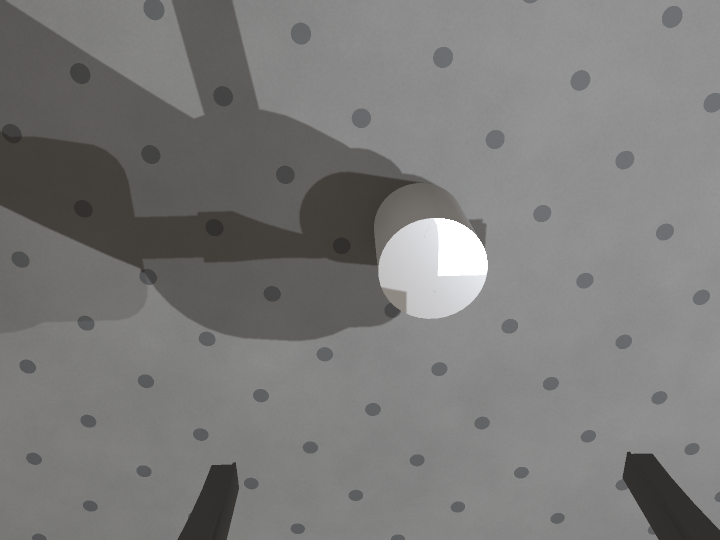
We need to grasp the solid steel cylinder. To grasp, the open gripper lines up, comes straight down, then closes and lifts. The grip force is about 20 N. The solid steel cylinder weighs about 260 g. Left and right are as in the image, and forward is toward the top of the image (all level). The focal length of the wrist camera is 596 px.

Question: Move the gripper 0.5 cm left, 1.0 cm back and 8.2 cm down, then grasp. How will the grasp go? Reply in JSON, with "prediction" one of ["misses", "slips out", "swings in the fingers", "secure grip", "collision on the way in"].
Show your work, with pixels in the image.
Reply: Open fingertips: (267, 328) and (503, 322)
Their height above the table: 2.4 cm
Way in: clear.
Between the pads: nothing. They close 0.7 cm to the side of it.
Answer: {"prediction": "misses"}

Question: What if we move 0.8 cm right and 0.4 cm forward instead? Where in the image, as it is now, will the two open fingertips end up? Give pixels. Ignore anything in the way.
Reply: (276, 461) and (669, 451)

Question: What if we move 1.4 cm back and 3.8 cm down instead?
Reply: (266, 417) and (558, 409)

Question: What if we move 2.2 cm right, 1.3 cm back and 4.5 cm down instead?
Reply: (347, 399) and (627, 392)
